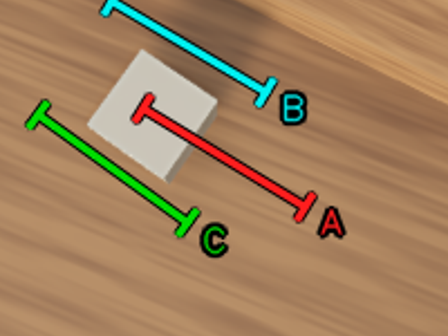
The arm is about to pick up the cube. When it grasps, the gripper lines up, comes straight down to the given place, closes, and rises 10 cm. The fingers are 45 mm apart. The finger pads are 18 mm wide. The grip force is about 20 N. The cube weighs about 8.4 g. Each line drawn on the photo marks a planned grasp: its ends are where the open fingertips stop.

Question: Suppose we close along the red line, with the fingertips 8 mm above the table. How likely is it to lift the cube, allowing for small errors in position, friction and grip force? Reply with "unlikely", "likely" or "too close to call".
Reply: unlikely
